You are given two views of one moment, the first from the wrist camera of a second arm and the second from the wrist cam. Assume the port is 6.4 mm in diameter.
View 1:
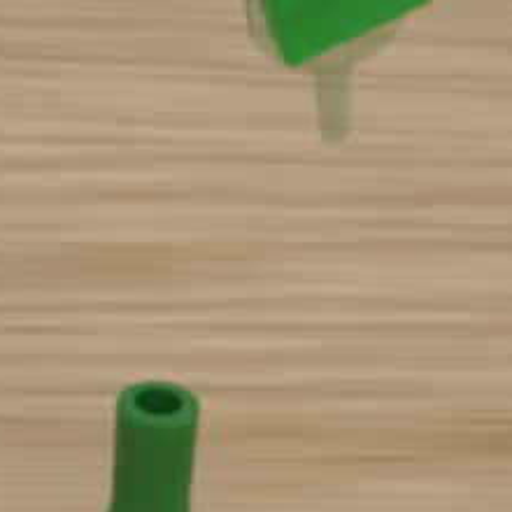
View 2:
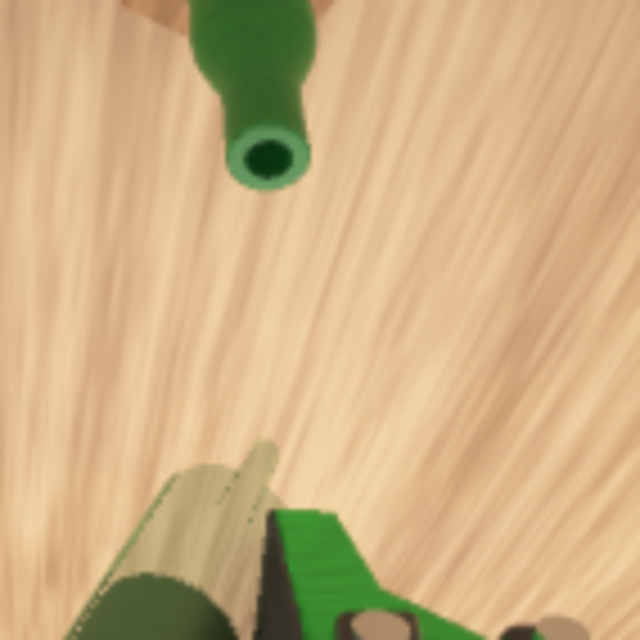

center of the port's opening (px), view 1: (158, 401)
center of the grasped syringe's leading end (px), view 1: (335, 131)
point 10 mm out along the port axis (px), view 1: (163, 332)
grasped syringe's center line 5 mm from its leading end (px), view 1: (333, 97)
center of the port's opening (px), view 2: (268, 159)
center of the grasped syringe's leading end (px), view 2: (266, 451)
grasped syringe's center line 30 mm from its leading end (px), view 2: (183, 604)
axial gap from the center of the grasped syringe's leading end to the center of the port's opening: 3.5 cm
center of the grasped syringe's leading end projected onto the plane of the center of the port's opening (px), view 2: (251, 260)
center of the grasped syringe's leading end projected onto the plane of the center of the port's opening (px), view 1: (291, 397)
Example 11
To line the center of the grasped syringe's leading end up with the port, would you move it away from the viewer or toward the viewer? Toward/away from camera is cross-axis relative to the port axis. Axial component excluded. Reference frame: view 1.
toward
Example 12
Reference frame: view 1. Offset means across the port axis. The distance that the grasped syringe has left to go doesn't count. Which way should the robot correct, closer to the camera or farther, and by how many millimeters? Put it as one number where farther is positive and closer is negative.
-4 mm
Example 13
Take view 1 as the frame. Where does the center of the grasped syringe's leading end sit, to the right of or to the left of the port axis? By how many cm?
right, 1.7 cm
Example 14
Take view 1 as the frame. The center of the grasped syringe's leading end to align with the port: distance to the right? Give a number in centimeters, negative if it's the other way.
-1.7
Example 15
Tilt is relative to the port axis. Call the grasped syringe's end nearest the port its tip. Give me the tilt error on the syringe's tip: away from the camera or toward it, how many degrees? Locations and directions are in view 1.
Away from the camera, 26°
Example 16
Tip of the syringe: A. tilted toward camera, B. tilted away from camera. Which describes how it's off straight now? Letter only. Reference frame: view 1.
B
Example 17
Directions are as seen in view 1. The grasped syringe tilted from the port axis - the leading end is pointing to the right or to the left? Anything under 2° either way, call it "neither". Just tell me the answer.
right
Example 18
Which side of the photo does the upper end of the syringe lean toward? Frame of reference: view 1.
The left.
